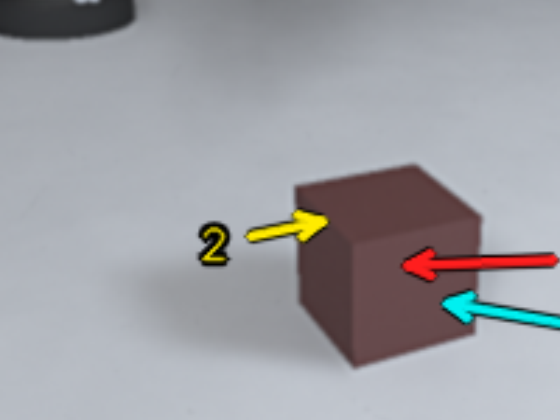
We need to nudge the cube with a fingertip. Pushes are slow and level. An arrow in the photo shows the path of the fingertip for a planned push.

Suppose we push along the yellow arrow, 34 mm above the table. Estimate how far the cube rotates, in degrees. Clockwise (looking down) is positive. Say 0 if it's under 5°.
9
